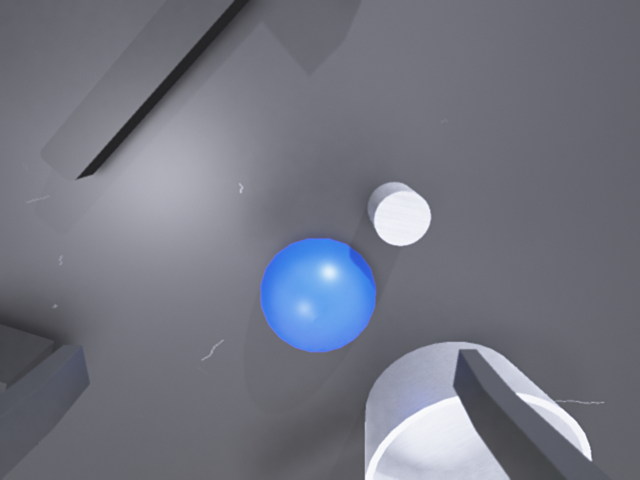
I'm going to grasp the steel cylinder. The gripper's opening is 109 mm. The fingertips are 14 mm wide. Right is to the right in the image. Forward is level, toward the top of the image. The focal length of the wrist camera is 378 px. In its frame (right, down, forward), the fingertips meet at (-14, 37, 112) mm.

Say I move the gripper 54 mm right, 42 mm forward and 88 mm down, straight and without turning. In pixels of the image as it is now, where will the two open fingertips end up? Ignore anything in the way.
(286, 173) and (511, 178)

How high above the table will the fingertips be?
12 mm

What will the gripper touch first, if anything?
Nothing

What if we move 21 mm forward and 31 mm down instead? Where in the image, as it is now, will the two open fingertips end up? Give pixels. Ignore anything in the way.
(123, 257) and (431, 262)

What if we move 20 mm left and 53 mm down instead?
(108, 286) and (365, 289)
